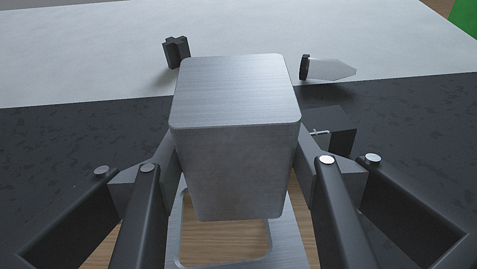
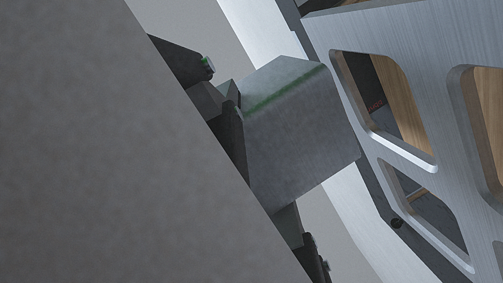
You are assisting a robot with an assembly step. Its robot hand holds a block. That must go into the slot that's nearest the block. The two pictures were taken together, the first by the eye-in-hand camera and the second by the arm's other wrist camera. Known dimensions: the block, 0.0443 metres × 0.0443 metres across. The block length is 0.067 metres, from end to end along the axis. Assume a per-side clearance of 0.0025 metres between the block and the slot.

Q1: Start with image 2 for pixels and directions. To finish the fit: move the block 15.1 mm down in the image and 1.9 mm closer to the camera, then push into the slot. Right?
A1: No. Swing the block's back end 6° farther from the camera, pivoting on its tip. Twist it 4° counterclockwise, as seen from its back end. Then make that move, and push it straight in.

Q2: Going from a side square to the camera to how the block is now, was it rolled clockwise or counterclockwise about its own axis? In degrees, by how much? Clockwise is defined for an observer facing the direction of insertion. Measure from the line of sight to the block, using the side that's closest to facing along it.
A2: 28° clockwise

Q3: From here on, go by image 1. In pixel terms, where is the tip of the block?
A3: [237, 183]

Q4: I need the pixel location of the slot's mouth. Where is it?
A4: [221, 218]

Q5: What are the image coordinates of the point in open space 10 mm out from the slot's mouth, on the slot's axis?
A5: [218, 208]

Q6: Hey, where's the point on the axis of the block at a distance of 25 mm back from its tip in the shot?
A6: [236, 155]

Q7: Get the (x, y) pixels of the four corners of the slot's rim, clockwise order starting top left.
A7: [182, 189], [256, 179], [270, 254], [176, 267]

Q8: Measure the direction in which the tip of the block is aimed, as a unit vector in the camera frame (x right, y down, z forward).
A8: [0.03, 0.69, 0.72]

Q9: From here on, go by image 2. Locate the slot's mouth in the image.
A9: [376, 106]

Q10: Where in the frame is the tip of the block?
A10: [317, 102]

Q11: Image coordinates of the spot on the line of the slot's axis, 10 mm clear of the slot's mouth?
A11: [356, 119]

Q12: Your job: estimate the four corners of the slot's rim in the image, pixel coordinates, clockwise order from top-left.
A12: [327, 51], [396, 61], [437, 174], [364, 131]

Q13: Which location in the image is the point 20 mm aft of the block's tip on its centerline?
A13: [280, 126]

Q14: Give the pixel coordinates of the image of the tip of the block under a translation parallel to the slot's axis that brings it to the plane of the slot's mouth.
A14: [354, 78]

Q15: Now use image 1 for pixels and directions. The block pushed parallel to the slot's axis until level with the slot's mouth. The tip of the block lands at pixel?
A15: [240, 202]
